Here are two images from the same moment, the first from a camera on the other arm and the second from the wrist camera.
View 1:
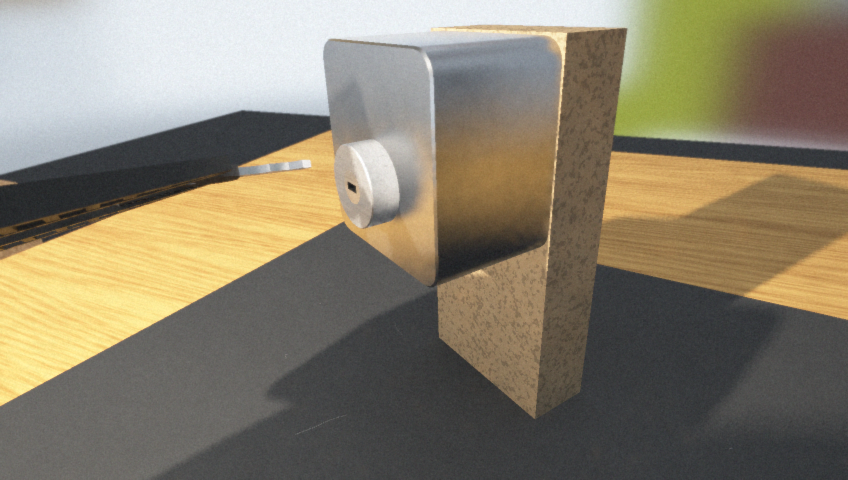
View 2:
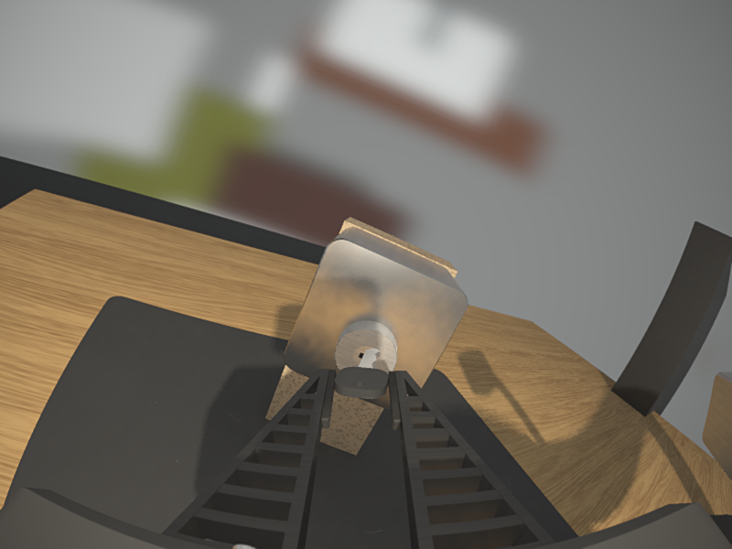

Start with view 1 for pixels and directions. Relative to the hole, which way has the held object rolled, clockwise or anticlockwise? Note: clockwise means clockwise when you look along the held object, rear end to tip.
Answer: Anticlockwise
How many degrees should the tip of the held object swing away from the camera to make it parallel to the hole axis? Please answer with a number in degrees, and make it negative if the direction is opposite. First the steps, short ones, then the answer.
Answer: Tip at (310, 163)
20 mm back along its center line: (247, 171)
If it were straight, that would be at (249, 175)
The difference has a component of 1.4 px further from the camera
At about 0.71 px/mm, that's 1.4 / 0.71 = 2.0 mm
Its rear end leans asin(2.0 / 20) = 6° that way, so its tip points nearer to the camera
Answer: 6
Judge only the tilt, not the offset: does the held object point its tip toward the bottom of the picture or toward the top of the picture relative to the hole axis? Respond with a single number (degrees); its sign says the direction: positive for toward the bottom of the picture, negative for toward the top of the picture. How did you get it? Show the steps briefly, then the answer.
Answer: Tip at (310, 163)
20 mm back along its center line: (247, 171)
If it were straight, that would be at (249, 175)
The difference has a component of 5.2 px toward the top of the picture
At about 3.24 px/mm, that's 5.2 / 3.24 = 1.6 mm
Its rear end leans asin(1.6 / 20) = 5° that way, so its tip points toward the bottom of the picture
Answer: 5
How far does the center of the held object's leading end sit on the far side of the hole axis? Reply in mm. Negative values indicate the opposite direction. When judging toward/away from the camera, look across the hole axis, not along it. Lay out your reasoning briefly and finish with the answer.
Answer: View 1: tip at (310, 163), hole at (352, 187)
View 2: tip at (374, 350), hole at (365, 357)
Let g be the gap along the axis, d the offset away from view 1's camera, and s the offset downward in view 1
s ≈ -10.9 mm
In view 1 it looks 11.6 mm out along the axis: 0.92 g + 0.38 d + 0.01 s = 11.6
In view 2 it looks 3.2 mm across the axis (right is positive): -1.0 d + 0.05 s = 3.2
Solving: g = 14.3 mm, d = -3.7 mm
Answer: -3.7
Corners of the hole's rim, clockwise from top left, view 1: (347, 181), (355, 185), (356, 193), (348, 188)
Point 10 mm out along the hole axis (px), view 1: (326, 193)
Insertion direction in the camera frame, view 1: [0.83, -0.27, 0.49]
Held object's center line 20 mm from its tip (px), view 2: (367, 368)
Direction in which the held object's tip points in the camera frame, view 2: [0.16, -0.14, 0.98]
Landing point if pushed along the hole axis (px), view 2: (375, 338)
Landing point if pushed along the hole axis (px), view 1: (348, 156)
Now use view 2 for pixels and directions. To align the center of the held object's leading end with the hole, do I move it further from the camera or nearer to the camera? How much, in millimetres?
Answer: 10.9 mm further
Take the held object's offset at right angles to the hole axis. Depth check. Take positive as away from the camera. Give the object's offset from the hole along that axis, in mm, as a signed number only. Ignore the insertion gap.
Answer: -10.9
